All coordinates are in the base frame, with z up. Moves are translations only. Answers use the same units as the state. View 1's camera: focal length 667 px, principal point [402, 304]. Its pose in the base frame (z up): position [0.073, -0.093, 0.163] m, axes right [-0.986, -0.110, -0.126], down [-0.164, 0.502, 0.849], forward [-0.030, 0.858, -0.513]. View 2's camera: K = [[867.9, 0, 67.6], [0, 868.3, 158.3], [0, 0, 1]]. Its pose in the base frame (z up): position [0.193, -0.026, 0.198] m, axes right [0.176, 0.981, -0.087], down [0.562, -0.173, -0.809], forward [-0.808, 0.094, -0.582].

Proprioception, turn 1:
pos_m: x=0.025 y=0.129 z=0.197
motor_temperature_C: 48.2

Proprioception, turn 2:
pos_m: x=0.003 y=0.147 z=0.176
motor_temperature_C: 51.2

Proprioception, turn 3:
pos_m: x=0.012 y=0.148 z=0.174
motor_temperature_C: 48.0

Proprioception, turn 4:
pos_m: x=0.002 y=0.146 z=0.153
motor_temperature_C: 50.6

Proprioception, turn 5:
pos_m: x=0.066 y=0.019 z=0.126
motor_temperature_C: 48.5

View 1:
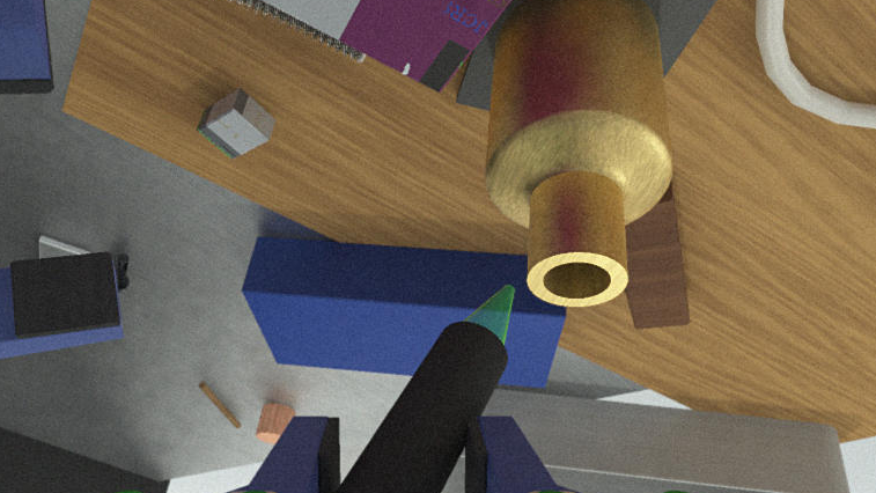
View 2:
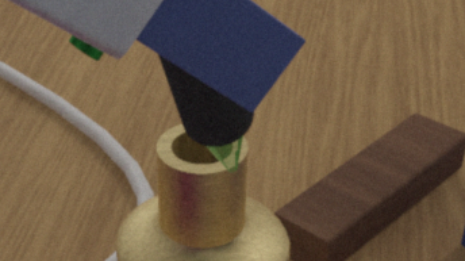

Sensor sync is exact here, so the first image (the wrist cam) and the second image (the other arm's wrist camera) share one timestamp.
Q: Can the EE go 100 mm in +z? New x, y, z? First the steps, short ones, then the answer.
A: Now at x=0.066 y=0.019 z=0.126
Move by x=0.000 y=0.000 z=0.100
x: 0.066 + 0.000 = 0.066
y: 0.019 + 0.000 = 0.019
z: 0.126 + 0.100 = 0.226
=> x=0.066 y=0.019 z=0.226
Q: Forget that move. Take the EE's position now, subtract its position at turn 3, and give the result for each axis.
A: x=0.054 y=-0.129 z=-0.048
